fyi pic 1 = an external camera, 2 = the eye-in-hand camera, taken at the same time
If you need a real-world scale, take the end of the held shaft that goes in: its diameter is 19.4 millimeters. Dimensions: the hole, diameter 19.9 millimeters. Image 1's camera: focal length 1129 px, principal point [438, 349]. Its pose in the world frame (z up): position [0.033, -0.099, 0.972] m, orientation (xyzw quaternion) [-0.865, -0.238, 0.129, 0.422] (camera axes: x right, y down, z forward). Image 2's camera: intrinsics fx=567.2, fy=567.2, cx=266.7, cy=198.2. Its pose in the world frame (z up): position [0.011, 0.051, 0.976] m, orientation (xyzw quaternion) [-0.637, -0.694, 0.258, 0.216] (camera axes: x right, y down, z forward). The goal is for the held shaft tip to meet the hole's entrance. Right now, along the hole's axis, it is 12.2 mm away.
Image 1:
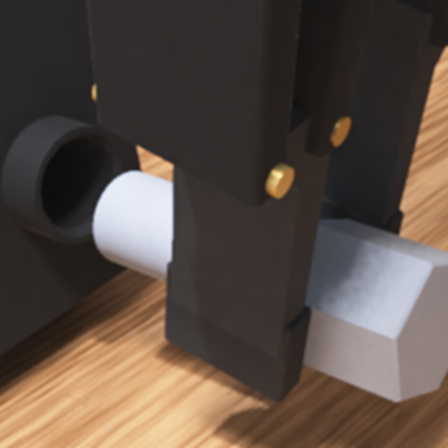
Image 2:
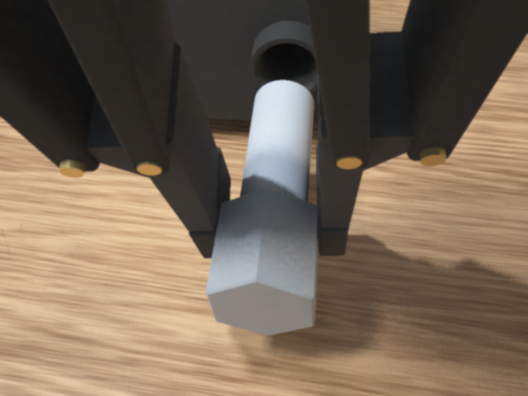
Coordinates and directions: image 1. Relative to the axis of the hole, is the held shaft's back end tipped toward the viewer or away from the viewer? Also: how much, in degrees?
away, 1°
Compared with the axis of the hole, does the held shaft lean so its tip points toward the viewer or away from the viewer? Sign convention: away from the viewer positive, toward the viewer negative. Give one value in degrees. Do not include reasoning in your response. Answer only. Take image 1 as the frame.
-1
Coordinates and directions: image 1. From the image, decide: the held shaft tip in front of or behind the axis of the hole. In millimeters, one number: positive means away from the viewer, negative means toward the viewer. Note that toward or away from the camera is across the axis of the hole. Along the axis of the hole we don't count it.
2.5
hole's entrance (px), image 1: [82, 185]
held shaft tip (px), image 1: [128, 217]
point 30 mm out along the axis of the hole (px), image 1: [191, 222]
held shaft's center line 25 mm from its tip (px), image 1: [221, 251]
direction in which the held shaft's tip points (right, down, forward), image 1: [-0.85, -0.32, 0.41]
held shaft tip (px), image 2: [284, 103]
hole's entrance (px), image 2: [287, 70]
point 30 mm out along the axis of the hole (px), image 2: [280, 132]
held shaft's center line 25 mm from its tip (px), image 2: [278, 160]
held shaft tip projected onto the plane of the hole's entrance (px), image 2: [287, 79]
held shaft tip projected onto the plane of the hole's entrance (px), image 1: [86, 202]
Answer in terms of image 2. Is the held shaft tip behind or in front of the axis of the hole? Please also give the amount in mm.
behind, 3.9 mm
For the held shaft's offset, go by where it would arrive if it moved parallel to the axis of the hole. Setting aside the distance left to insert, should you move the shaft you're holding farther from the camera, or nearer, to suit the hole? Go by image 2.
Nearer
